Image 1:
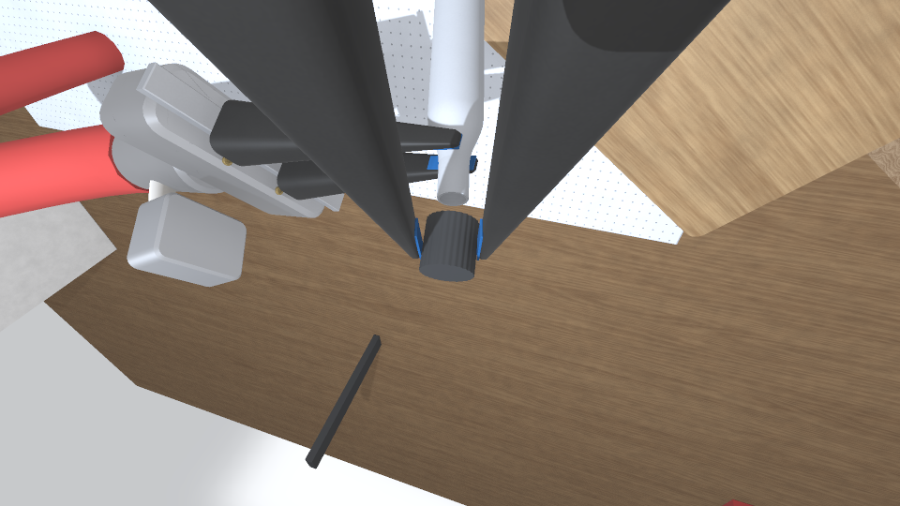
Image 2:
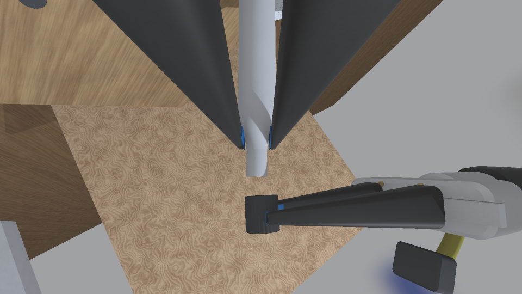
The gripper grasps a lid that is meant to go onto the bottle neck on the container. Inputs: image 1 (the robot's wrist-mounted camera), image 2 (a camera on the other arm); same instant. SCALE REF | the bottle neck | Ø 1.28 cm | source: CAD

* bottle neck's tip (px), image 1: (452, 199)
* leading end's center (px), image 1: (452, 222)
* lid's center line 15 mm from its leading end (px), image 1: (448, 259)
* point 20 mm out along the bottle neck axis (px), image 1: (451, 246)
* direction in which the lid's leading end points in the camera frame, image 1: [0.11, -0.93, 0.34]
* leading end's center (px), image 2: (261, 195)
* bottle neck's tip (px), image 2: (256, 176)
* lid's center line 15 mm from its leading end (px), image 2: (262, 220)
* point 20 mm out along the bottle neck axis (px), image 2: (256, 210)
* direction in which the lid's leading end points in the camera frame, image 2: [-0.05, -0.98, 0.19]
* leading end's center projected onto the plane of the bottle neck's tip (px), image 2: (261, 176)
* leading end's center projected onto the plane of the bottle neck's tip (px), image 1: (453, 195)
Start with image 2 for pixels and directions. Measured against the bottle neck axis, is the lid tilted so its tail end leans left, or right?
right
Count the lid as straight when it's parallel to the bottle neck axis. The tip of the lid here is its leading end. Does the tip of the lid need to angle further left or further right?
Further right
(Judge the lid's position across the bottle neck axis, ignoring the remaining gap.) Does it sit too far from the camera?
Yes.
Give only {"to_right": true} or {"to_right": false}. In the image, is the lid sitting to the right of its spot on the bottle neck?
{"to_right": true}
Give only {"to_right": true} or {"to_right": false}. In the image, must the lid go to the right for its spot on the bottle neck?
{"to_right": false}
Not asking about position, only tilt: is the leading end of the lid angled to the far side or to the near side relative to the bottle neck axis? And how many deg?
4° to the far side
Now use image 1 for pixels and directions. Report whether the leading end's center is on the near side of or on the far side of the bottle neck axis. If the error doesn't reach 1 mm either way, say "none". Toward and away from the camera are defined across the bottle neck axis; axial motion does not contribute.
near side
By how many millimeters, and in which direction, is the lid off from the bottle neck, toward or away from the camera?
3.1 mm toward the camera
